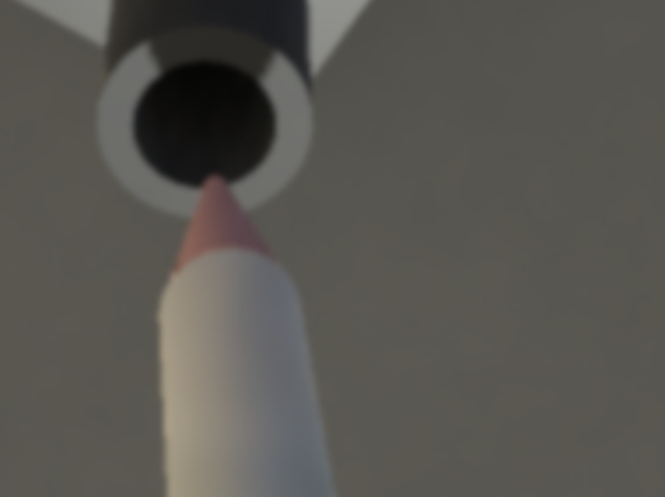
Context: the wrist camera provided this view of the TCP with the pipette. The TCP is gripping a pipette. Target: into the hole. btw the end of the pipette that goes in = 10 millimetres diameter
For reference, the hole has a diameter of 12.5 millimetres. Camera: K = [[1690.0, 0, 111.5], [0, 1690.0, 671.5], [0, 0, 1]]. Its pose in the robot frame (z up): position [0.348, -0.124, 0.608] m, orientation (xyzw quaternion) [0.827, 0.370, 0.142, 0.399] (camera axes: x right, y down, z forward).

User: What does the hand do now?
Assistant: Tilt the pipette's rear end 3° to the left and 10° away from the viewer, pivoting on its tip. Move the pipette 1.2 mm to the left and 4.0 mm toward the viewer. Then slide it straight in.

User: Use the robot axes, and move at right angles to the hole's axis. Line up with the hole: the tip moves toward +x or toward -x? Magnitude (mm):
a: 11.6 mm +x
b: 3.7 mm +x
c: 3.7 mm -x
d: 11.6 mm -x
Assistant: c

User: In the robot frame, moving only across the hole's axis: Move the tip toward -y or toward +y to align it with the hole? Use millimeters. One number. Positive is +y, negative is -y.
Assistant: 1.9

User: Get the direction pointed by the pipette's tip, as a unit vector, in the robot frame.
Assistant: [0.09, -0.17, -0.98]

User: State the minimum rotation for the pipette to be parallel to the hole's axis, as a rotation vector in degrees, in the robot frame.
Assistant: [10, 5, 0]

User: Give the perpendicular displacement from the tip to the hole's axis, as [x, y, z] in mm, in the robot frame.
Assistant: [-3.7, 1.9, 0.0]

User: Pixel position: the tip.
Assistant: [215, 187]

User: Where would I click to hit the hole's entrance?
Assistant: [204, 126]

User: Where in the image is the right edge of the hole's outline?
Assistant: [276, 128]

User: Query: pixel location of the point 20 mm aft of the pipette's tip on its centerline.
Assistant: [227, 294]

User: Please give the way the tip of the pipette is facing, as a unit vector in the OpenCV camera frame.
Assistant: [0.00, -0.64, 0.77]

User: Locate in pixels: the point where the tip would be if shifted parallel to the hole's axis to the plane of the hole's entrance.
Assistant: [216, 168]

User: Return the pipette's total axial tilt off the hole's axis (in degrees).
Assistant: 11°
